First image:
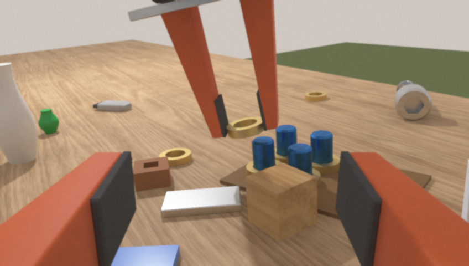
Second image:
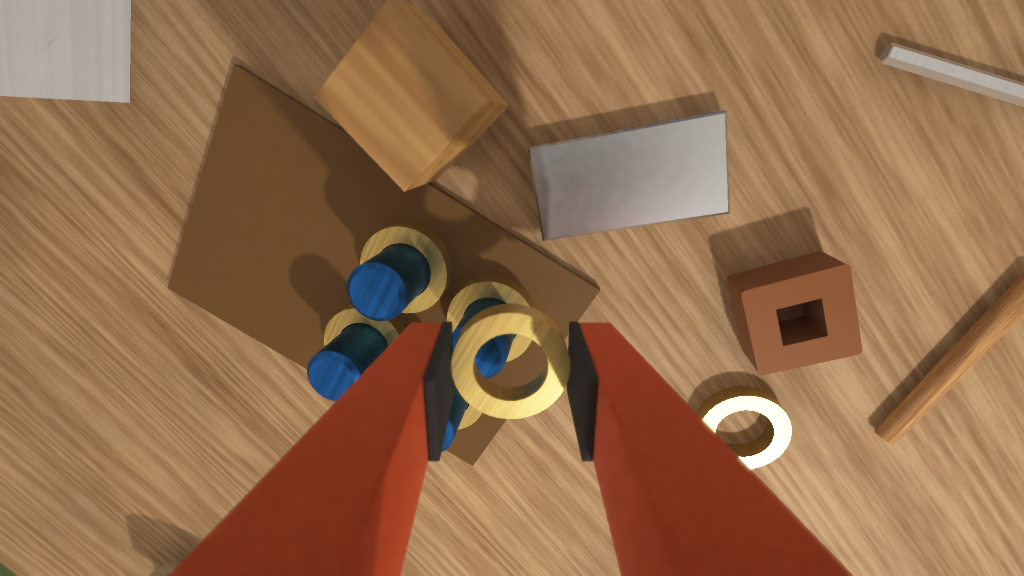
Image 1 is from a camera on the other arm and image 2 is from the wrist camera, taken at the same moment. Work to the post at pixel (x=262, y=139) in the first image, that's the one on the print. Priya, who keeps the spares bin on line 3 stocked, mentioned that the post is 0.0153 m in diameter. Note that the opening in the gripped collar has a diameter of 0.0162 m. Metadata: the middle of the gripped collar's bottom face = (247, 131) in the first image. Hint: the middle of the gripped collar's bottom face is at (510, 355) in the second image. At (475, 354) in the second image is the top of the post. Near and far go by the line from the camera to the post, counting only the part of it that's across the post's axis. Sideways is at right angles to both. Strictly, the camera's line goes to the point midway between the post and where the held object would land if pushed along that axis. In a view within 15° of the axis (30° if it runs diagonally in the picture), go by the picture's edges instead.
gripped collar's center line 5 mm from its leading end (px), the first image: (245, 124)
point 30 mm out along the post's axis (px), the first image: (260, 96)
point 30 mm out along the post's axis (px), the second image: (441, 427)
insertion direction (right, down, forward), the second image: [0.14, -0.34, 0.93]
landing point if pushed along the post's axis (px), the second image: (515, 342)
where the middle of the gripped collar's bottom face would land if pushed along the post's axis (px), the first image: (247, 141)
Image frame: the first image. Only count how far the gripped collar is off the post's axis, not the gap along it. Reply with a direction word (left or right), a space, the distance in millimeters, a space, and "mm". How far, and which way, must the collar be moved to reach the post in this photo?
right 10 mm
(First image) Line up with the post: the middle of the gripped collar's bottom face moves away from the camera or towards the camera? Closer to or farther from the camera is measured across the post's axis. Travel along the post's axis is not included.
away
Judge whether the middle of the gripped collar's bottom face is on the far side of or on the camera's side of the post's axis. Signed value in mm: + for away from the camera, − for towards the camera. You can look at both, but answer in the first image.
-3
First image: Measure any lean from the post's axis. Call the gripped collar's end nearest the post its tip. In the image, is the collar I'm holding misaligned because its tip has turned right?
Yes
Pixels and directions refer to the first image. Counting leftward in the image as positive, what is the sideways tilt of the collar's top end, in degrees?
8.3°
